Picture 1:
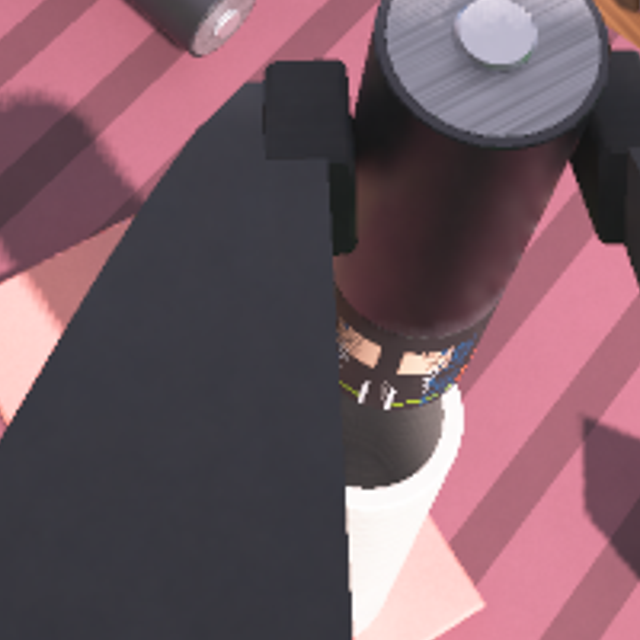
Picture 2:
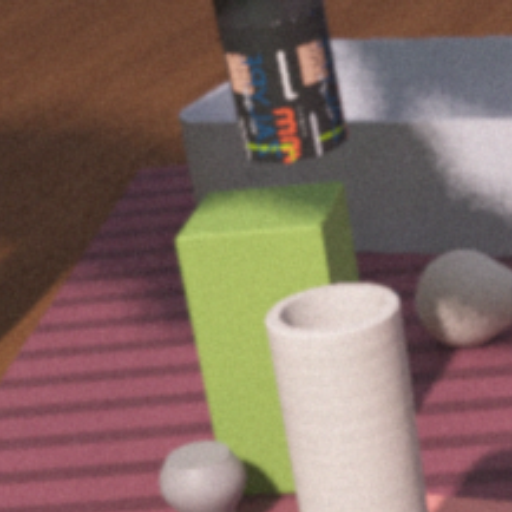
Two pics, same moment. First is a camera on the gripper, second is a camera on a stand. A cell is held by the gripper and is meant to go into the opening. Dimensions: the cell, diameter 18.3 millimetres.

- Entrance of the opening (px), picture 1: (366, 411)
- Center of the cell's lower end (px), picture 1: (391, 329)
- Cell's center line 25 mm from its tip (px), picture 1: (422, 241)
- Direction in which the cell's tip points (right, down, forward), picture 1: [-0.10, 0.51, 0.86]
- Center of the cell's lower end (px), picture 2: (296, 145)
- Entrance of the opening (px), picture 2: (332, 308)
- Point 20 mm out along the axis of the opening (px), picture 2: (315, 202)
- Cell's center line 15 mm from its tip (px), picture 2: (279, 60)
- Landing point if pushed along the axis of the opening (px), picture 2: (323, 309)
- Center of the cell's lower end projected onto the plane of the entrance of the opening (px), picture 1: (361, 421)
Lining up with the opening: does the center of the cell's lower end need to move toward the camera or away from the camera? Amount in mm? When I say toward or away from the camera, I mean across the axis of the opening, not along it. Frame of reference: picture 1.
Away, 1.5 mm
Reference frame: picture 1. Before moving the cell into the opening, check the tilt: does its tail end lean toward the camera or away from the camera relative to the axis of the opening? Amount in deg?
Toward, 2 degrees
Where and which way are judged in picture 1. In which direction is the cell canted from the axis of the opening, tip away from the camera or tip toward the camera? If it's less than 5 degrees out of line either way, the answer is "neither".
neither
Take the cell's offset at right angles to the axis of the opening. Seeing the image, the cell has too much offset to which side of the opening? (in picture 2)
The left
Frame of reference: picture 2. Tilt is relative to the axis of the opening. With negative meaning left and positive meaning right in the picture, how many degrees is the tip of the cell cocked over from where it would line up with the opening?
2°
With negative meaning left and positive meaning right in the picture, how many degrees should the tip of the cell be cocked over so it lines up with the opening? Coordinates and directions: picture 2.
-2°
